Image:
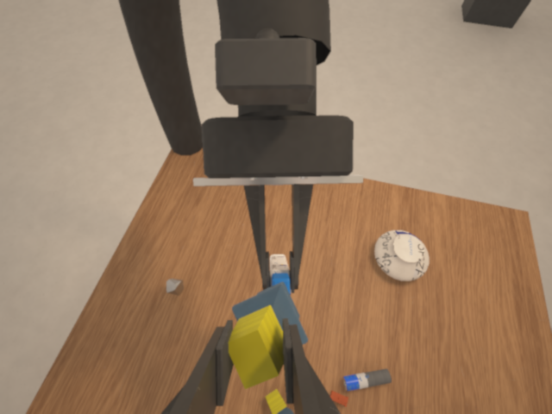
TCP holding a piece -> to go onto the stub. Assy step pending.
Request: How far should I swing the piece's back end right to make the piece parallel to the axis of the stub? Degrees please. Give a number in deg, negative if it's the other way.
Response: 10
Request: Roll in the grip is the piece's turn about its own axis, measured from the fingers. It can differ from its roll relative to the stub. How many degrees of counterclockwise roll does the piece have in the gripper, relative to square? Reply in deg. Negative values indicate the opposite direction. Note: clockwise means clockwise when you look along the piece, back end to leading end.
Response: 25
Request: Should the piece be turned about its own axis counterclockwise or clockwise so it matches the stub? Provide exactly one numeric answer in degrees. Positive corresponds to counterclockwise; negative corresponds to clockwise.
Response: -25
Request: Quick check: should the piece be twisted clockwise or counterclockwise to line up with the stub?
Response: clockwise
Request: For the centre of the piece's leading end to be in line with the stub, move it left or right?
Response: Right
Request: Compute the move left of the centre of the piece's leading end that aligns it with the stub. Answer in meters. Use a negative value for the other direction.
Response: -0.003
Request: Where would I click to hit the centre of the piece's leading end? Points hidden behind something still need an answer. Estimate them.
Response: x=278, y=304
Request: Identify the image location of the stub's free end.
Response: x=281, y=292
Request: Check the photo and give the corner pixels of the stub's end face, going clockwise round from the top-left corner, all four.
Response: x=274, y=281, x=287, y=281, x=287, y=302, x=275, y=302
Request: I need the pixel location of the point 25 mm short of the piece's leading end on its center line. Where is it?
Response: x=271, y=320
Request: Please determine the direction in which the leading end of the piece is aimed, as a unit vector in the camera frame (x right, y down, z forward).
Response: [0.16, 0.01, 0.99]
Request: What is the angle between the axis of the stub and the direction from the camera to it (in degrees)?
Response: 15
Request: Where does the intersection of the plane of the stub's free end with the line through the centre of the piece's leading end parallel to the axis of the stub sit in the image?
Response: x=277, y=292
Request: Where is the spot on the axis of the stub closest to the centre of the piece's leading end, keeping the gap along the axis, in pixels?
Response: x=282, y=304
